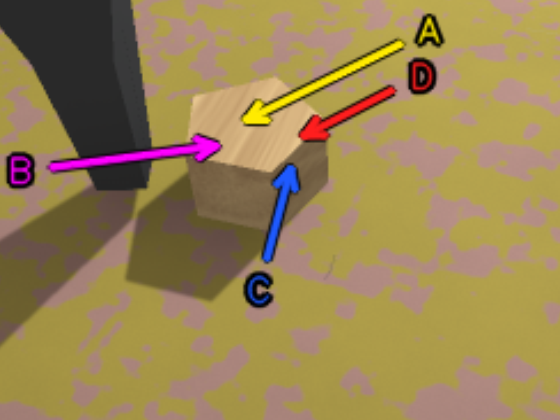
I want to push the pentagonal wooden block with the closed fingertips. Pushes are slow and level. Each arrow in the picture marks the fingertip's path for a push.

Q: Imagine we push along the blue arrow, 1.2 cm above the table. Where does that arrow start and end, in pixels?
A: From [266, 258] to [290, 168]

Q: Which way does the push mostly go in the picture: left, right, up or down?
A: up

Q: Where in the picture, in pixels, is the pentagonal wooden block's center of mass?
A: [254, 154]

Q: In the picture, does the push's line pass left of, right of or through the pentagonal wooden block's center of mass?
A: Right of it

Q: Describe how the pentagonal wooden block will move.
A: It slides, and turns counterclockwise by about 30° (seen from above).
